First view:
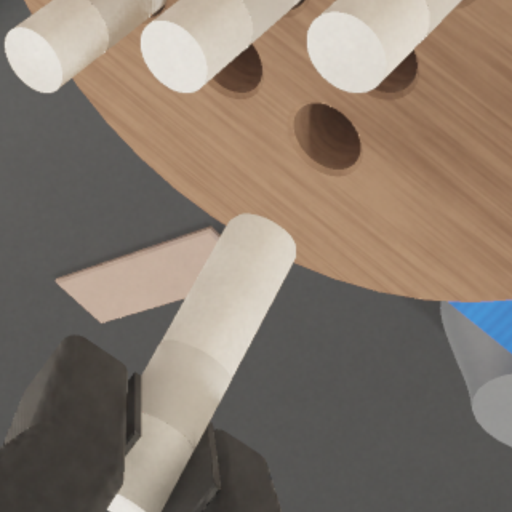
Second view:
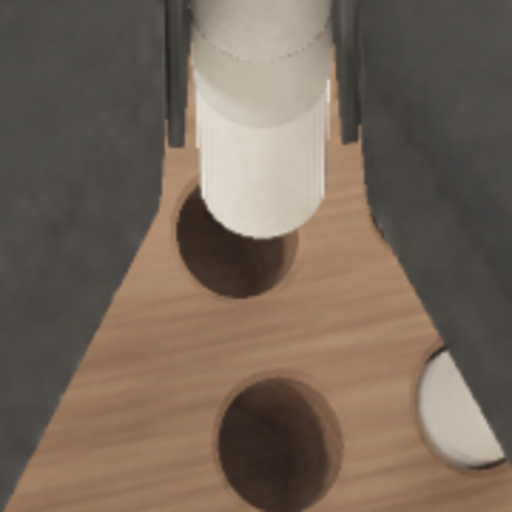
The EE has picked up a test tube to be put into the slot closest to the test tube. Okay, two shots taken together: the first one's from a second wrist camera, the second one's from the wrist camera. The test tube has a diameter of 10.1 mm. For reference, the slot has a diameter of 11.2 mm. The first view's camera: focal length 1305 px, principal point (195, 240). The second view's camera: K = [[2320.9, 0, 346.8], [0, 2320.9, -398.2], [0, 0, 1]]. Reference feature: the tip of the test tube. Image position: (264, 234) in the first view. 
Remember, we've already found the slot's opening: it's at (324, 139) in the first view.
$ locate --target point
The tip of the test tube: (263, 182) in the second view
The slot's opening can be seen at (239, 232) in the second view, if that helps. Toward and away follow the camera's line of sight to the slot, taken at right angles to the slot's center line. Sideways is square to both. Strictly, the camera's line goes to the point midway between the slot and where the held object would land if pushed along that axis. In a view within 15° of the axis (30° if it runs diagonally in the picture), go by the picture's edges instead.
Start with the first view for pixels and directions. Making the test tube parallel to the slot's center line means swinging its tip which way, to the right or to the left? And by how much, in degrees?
13.5° right
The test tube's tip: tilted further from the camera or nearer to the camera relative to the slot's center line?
Nearer
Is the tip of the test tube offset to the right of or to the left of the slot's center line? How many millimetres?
3 mm right
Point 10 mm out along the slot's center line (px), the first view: (287, 176)
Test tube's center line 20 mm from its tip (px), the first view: (197, 358)
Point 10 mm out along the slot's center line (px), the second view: (268, 206)
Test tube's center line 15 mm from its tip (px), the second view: (262, 99)
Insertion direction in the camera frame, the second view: [-0.28, 0.45, 0.85]
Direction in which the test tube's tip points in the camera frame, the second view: [-0.02, 0.62, 0.78]
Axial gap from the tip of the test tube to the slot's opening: 21 mm
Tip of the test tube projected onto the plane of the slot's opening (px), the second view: (204, 239)
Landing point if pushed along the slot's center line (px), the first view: (342, 153)
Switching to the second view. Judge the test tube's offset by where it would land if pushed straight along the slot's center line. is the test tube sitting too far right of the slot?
no
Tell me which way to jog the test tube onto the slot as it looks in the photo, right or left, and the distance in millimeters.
Right, 3 millimeters
